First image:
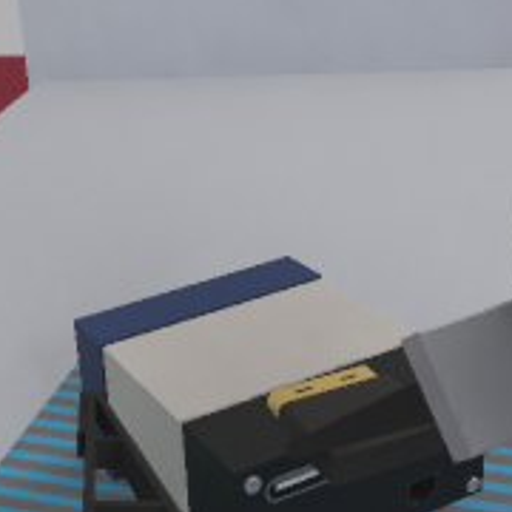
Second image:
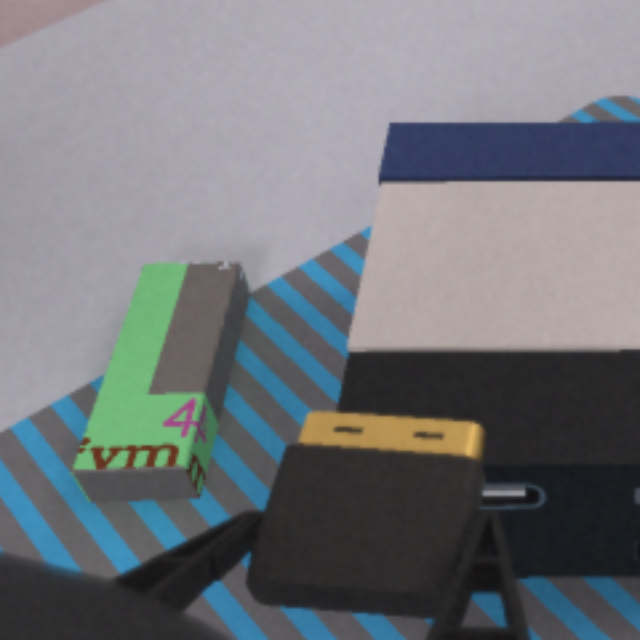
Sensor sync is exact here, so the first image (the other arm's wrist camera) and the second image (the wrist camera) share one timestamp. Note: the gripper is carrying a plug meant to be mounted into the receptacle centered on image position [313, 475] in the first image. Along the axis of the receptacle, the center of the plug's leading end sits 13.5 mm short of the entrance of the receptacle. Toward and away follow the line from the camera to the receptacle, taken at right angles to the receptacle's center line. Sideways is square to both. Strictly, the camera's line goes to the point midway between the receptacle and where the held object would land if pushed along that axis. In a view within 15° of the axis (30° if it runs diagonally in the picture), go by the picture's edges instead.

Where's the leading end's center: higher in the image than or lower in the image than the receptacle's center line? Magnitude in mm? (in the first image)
21.8 mm higher
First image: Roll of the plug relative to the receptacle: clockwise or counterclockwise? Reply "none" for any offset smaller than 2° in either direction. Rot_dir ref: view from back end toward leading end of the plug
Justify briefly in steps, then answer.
Across its leading end, its midline runs from (267, 401) to (368, 373)
Matched to the receptacle, that would run from (267, 401) to (368, 373)
So it's rolled about 0°
Answer: none
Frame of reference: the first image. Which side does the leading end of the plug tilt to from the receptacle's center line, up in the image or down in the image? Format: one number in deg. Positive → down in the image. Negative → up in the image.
-6
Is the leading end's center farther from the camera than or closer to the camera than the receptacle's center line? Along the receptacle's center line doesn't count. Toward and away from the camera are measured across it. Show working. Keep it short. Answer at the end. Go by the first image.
The first image: leading end at (318, 387), receptacle at (313, 475)
The second image: leading end at (396, 426), receptacle at (464, 496)
Let g be the gap along the axis, d the offset away from the first image's camera, and s the offset downward in the first image
s ≈ -21.8 mm
In the first image it looks -14.6 mm out along the axis: 0.75 g + 0.66 d + 0.03 s = -14.6
In the second image it looks -13.7 mm across the axis (right is positive): 0.76 d - 0.65 s = -13.7
Solving: g = 13.7 mm, d = -36.7 mm
Answer: closer
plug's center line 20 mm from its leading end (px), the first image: (357, 424)
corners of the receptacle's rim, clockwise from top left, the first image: (268, 483), (356, 449), (356, 467), (269, 502)
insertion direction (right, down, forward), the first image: [-0.41, -0.33, 0.85]
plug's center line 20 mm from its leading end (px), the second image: (371, 521)
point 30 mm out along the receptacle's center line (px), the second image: (452, 619)
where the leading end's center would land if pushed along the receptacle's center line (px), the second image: (404, 371)
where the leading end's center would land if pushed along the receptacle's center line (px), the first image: (291, 367)
